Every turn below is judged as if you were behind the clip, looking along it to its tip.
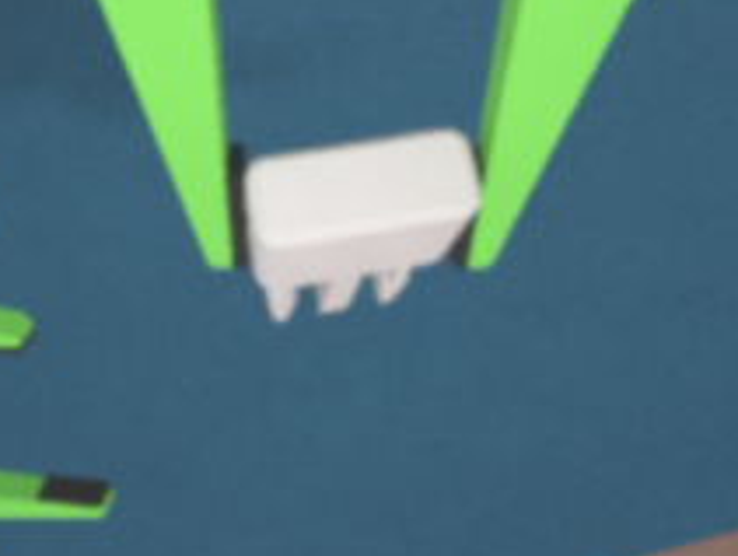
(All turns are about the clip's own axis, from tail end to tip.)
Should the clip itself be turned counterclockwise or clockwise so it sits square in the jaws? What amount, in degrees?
11 degrees clockwise
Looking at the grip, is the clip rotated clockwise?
no
